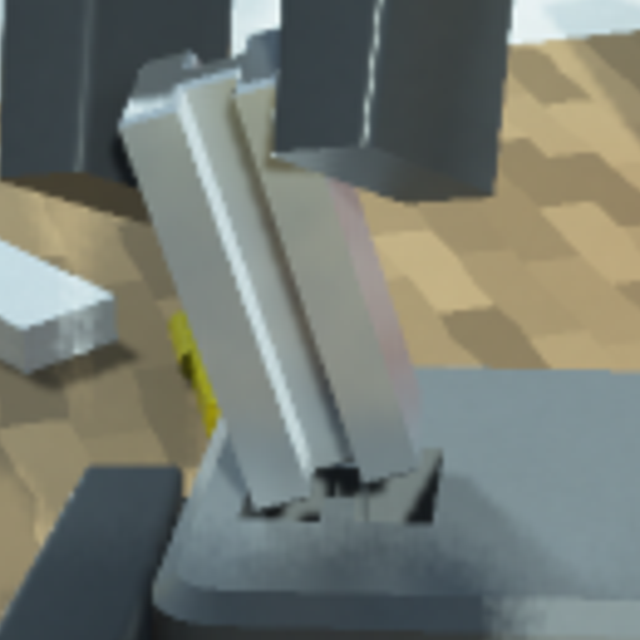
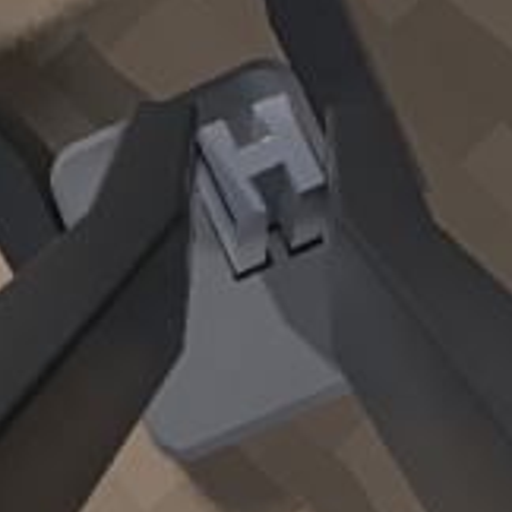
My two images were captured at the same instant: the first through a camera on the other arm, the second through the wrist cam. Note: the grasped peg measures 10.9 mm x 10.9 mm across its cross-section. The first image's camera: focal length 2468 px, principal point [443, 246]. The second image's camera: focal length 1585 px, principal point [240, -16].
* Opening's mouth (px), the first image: [344, 482]
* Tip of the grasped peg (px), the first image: [342, 454]
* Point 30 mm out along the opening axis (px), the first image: [337, 35]
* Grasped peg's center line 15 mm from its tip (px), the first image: [273, 251]
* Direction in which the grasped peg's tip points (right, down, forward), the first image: [0.27, 0.89, 0.37]
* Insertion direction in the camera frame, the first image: [0.00, 0.95, 0.31]
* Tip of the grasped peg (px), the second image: [259, 213]
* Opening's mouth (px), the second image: [261, 214]
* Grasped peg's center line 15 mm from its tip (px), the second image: [259, 185]
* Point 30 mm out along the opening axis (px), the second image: [201, 210]
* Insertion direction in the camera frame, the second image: [0.22, 0.15, 0.96]
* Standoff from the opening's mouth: 1.9 mm
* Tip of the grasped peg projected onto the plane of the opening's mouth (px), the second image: [262, 214]
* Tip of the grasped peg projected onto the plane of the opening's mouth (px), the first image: [342, 482]

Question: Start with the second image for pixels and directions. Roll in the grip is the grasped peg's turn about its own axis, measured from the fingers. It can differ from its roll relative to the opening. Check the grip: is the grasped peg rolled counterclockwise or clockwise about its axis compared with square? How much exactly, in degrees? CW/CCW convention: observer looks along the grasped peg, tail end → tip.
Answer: 26° counterclockwise

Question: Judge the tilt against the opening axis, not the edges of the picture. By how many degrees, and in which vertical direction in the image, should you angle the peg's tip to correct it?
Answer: 11° up

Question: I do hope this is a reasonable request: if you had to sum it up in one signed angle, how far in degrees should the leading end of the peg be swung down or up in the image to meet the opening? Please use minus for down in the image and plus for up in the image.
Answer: +11°
